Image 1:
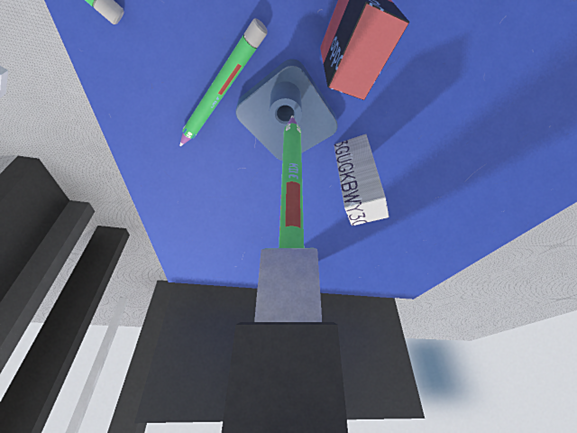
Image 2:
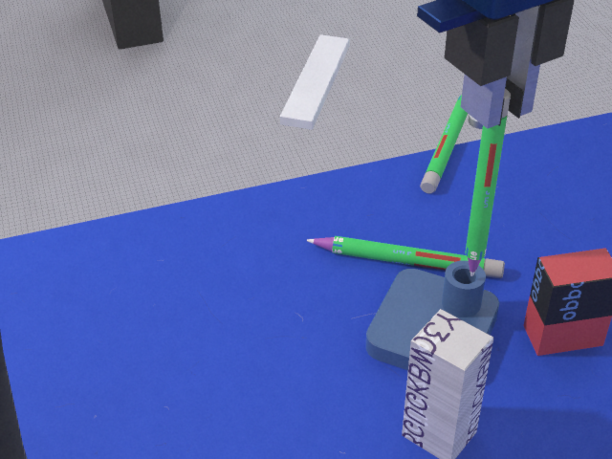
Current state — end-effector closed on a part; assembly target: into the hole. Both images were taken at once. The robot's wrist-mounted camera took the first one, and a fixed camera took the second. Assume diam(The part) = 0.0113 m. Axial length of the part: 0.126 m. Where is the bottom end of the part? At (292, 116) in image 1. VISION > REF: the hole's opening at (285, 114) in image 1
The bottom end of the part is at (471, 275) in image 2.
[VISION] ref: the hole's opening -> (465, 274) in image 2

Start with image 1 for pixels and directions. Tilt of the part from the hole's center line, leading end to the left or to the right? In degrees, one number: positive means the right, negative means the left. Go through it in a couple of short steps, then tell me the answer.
Leading end at (292, 116)
50 mm back along its center line: (292, 163)
If it were straight, that would be at (293, 164)
The difference has a component of 1.1 px to the left
At about 1.71 px/mm, that's 1.1 / 1.71 = 0.6 mm
Its tail end leans asin(0.6 / 50) = 1° that way, so its leading end points to the right
So: 1
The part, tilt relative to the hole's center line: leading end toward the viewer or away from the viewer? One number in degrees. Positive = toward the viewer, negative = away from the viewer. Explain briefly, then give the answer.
If it were straight, the part would be seen about 31° from end-on
It's seen about 31° from end-on
Its tail end leans 31 - 31 = 0°
So: 0
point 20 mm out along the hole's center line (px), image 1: (285, 131)
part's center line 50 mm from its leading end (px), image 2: (481, 210)
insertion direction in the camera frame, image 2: [0.01, 0.73, 0.68]
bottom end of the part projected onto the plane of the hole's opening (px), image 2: (471, 279)
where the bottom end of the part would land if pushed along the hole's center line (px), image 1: (292, 113)
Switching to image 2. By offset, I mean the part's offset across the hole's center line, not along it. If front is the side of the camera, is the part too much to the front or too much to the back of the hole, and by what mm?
Too much to the front, 3.3 mm.
